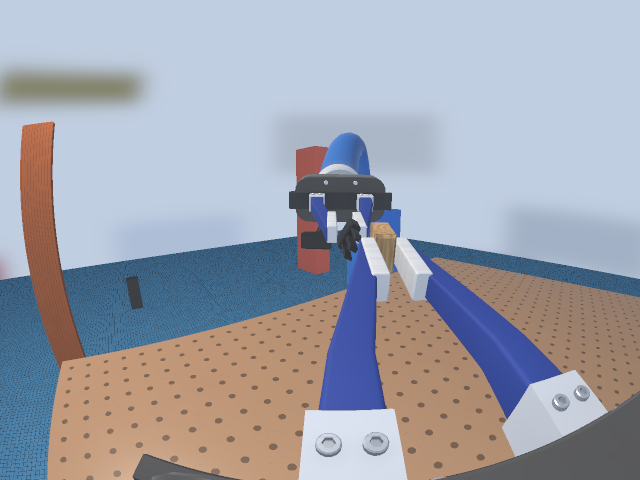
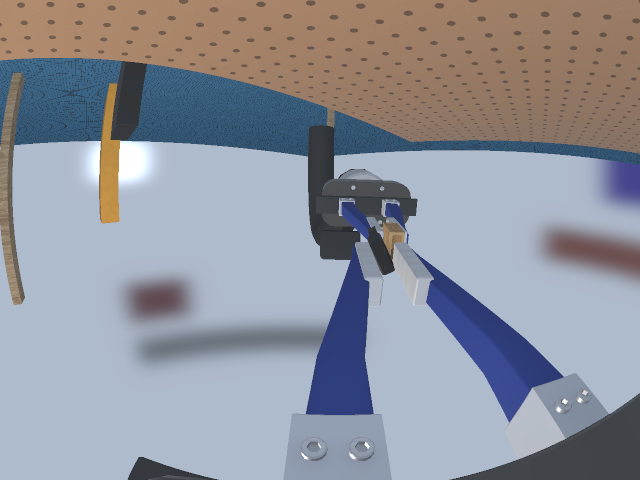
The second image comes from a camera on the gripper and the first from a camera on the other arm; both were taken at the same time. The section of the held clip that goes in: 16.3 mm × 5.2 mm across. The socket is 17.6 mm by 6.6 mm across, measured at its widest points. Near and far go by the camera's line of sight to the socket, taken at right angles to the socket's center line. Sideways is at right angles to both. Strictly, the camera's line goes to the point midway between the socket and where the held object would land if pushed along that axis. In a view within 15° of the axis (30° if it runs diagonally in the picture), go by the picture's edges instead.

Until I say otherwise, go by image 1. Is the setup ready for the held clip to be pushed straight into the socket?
No. Tilt the held clip's rear end 2° right, pivoting on its tip. Turn it 28° clockwise, as seen from its rear end. Shift the held clip 16.4 mm right and 1.4 mm toward the camera. Then slide it straight in.
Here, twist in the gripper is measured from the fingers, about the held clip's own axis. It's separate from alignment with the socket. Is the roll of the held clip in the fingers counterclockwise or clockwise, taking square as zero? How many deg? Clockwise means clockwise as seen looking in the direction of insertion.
28° counterclockwise
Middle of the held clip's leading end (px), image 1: (353, 249)
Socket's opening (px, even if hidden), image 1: (378, 239)
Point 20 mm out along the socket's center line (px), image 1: (373, 229)
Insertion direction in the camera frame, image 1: [-0.04, 0.33, -0.94]
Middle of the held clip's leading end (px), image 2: (375, 237)
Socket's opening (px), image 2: (396, 247)
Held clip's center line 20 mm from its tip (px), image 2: (379, 248)
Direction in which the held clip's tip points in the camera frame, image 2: [0.08, -0.33, 0.94]
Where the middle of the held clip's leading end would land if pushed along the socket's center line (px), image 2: (375, 236)
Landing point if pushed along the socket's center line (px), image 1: (353, 250)
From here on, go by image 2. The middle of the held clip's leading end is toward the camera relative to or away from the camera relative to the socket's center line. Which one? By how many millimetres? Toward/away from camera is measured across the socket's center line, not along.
14.2 mm toward
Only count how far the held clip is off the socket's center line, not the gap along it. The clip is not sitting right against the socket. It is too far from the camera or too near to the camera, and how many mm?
Too near to the camera, by 14.2 mm.
